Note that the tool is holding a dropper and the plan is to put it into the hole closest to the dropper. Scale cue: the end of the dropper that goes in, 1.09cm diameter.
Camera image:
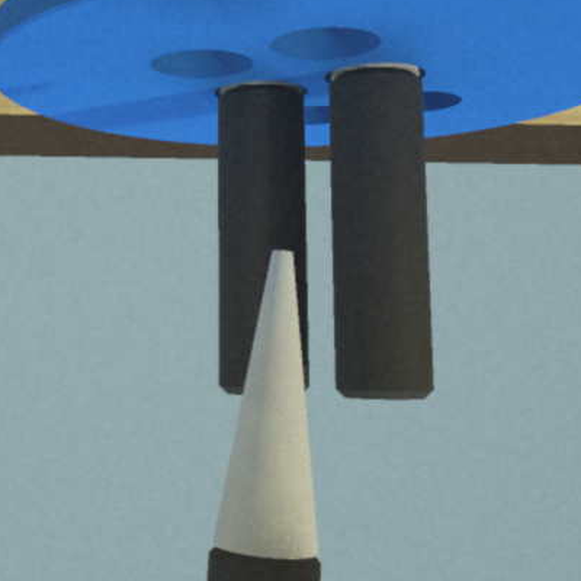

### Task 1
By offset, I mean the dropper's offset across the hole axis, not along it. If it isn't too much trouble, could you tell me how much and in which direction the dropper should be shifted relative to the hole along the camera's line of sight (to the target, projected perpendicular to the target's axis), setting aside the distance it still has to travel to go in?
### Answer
1.4 mm away from the camera
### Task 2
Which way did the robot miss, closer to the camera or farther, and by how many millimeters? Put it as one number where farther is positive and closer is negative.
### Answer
-1.4 mm
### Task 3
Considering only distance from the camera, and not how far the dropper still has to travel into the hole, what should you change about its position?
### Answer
Move it farther from the camera
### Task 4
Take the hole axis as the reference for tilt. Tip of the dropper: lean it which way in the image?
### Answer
Left
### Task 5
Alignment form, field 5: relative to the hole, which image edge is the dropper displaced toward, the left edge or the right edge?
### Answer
Left edge
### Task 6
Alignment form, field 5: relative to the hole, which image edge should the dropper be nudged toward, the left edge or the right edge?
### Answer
Right edge
